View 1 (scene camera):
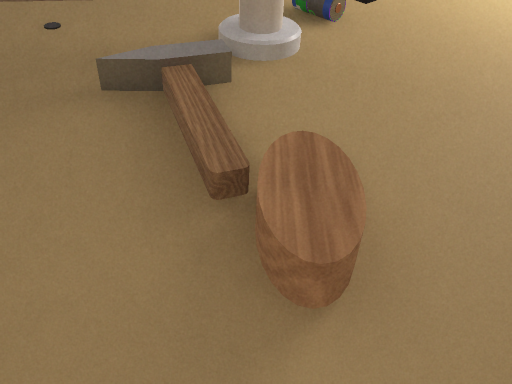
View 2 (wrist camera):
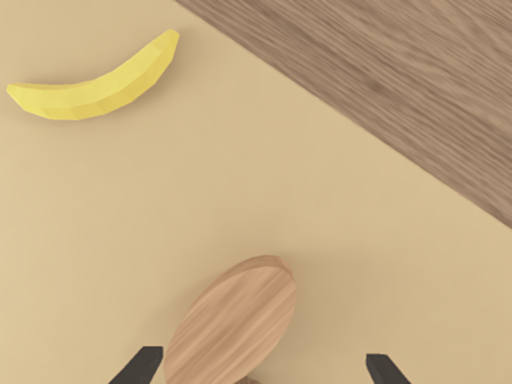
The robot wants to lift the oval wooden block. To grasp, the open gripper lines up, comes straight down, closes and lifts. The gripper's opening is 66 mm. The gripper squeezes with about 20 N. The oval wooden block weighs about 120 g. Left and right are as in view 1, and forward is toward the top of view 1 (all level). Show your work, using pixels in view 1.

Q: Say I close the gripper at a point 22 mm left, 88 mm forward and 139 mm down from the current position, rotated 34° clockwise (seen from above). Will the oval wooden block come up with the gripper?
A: Open fingertips: [250, 169] and [349, 162]
Their height above the table: 26 mm
Way in: clear.
The fingers overlap it by 9 mm from their tips.
Width at the pads: 52 mm
Once gripped, the pads press on it about 15° from head-on.
Weight: about 120 g
Center of mass: [307, 208], 32 mm horizontally from the middle of where it's gripped
The pads can hold that.
Answer: Yes.
